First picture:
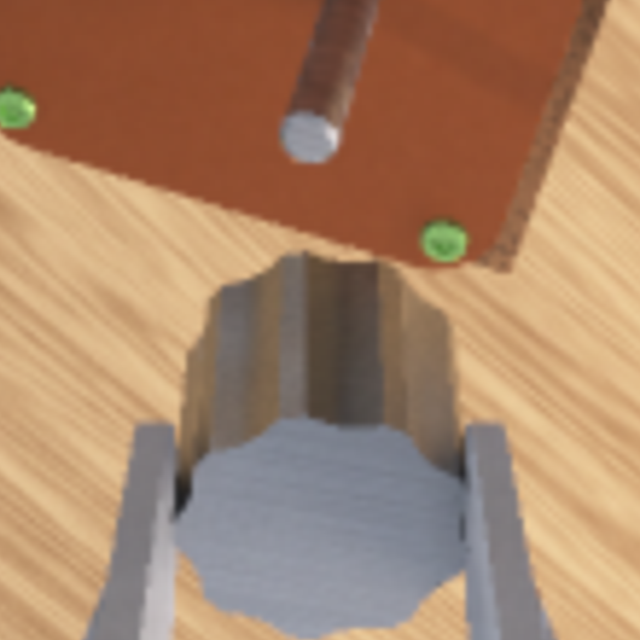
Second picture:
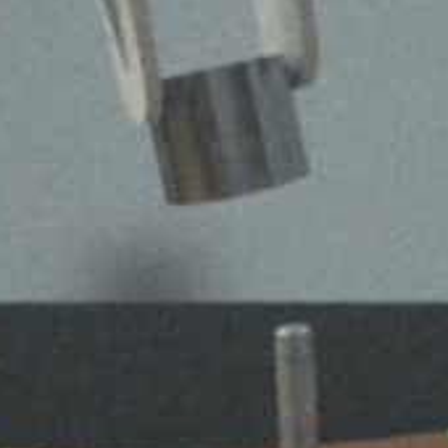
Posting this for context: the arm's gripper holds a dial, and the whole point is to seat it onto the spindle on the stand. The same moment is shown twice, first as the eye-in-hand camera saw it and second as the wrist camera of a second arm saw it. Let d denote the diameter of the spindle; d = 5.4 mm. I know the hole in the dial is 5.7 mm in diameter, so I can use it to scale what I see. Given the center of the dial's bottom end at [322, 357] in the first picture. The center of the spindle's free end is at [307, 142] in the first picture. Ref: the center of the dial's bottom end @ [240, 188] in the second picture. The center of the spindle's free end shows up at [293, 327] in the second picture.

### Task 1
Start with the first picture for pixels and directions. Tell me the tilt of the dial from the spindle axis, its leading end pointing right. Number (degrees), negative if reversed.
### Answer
-10
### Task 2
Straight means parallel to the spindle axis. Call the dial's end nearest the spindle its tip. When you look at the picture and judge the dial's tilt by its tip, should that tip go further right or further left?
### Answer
The tip should go further right.
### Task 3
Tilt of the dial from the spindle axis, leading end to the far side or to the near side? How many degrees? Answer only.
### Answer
3 deg to the far side
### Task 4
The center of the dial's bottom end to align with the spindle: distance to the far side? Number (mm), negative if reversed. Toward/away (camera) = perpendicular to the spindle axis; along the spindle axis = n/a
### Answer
-4.8
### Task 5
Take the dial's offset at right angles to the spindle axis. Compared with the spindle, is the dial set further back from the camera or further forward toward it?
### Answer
Further back
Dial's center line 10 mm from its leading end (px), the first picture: [322, 448]
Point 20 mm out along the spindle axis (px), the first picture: [261, 290]
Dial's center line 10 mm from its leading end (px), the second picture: [225, 122]
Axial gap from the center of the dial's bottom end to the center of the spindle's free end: 20.1 mm
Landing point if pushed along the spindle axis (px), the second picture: [247, 325]
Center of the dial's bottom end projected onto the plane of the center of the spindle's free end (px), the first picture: [362, 203]
